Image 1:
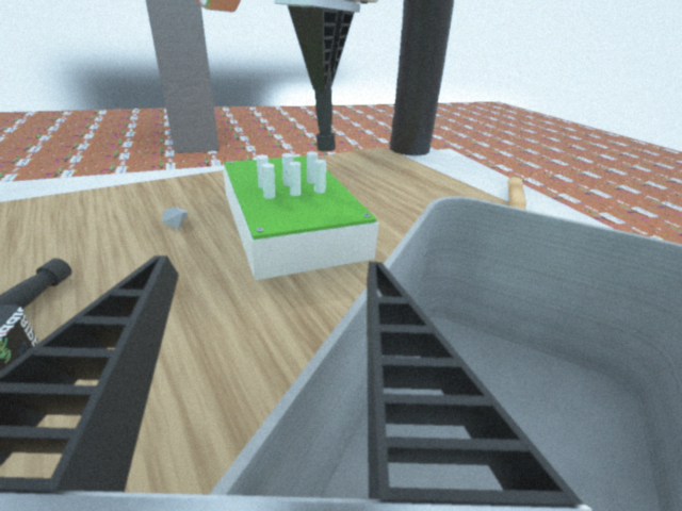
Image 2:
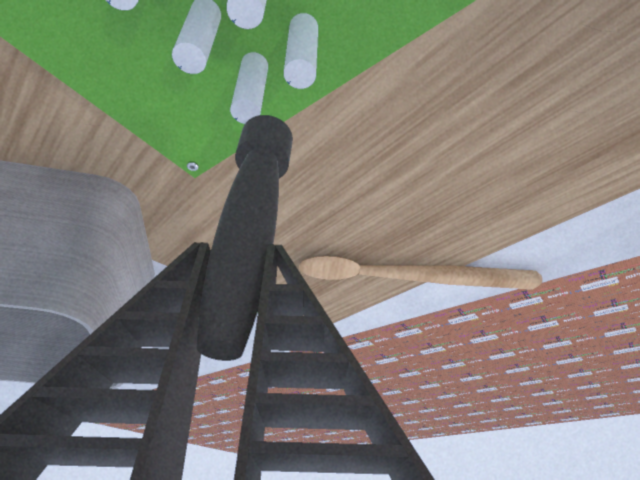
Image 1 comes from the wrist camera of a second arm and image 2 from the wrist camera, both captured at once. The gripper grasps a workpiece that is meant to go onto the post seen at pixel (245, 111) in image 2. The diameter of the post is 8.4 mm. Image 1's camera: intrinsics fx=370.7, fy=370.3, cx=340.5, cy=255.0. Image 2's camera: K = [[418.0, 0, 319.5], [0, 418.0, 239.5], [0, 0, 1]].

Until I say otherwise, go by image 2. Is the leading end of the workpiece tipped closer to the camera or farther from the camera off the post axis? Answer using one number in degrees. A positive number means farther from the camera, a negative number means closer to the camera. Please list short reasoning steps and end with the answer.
Leading end at [267, 136]
50 mm back along its center line: [234, 284]
If it were straight, that would be at [244, 295]
The difference has a component of 8.3 px closer to the camera
At about 2.36 px/mm, that's 8.3 / 2.36 = 3.5 mm
Its back end leans asin(3.5 / 50) = 4° that way, so its leading end points farther from the camera
=> 4
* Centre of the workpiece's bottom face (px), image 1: [326, 149]
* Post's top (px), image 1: [320, 161]
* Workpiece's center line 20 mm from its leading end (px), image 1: [324, 121]
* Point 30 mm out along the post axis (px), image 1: [321, 120]
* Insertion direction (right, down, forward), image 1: [-0.05, 0.84, 0.54]
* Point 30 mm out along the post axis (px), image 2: [229, 189]
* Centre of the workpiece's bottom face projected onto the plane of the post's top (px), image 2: [270, 118]
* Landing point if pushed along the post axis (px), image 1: [326, 159]
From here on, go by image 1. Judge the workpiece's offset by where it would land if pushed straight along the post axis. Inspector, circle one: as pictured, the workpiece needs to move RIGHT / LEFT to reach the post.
Left
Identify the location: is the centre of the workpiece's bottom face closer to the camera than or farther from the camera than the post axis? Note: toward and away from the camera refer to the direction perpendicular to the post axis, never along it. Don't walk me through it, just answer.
Farther
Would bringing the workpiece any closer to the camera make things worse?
No
